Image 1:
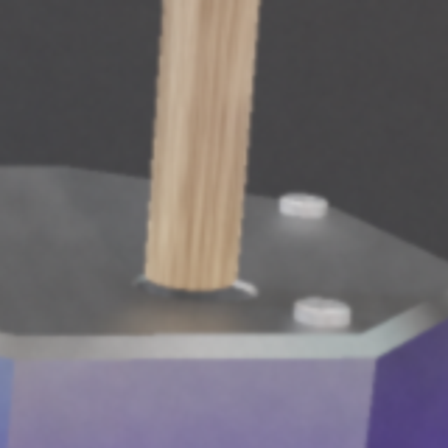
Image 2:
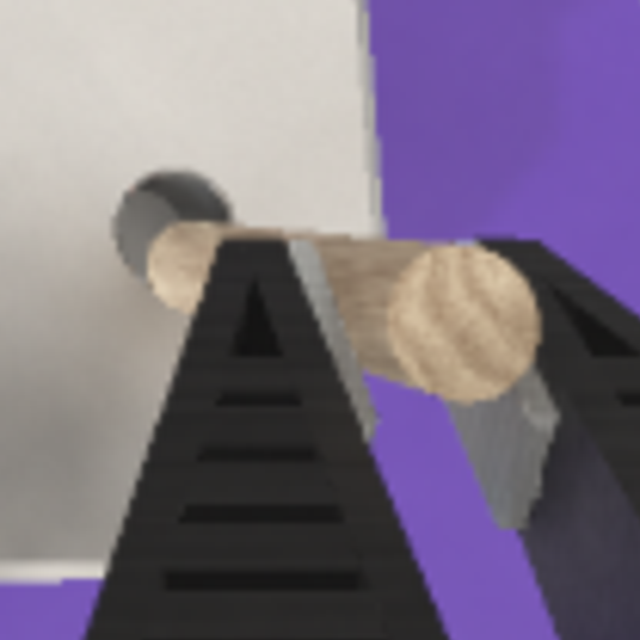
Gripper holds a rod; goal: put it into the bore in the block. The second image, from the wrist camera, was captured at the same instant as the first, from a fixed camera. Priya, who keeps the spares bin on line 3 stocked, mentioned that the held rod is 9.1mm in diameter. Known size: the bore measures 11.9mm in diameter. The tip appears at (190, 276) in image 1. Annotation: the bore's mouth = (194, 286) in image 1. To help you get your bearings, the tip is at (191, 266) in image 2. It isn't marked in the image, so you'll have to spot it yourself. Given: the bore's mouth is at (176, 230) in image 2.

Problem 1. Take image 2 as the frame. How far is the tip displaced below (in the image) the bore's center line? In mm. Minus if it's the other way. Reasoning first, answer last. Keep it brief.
Tip at (191, 266), bore at (176, 230)
Gap along the axis ≈ 1.8 mm
Pushed straight in, it lands at (187, 267)
Its miss has a component of 36.2 px down in the image
Scale that way ≈ 9.91 px/mm
Offset = 36.2 / 9.91 = 3.7 mm
So: 3.7
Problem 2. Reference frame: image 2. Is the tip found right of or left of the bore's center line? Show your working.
Tip at (191, 266), bore at (176, 230)
Gap along the axis ≈ 1.8 mm
Pushed straight in, it lands at (187, 267)
Its miss has a component of 9.9 px right
Scale that way ≈ 9.66 px/mm
Offset = 9.9 / 9.66 = 1.0 mm
So: Right
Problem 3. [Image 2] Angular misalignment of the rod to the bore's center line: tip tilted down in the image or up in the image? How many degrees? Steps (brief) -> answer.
Tip at (191, 266)
50 mm back along its center line: (334, 296)
If it were straight, that would be at (332, 248)
The difference has a component of 47.6 px down in the image
At about 13.85 px/mm, that's 47.6 / 13.85 = 3.4 mm
Its tail end leans asin(3.4 / 50) = 4° that way, so its tip points up in the image
So: Up, 4°
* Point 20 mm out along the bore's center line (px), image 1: (213, 94)
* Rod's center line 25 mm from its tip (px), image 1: (208, 34)
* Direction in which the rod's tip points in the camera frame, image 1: [0.00, 0.95, 0.31]
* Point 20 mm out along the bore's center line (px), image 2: (219, 220)
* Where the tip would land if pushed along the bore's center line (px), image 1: (189, 294)
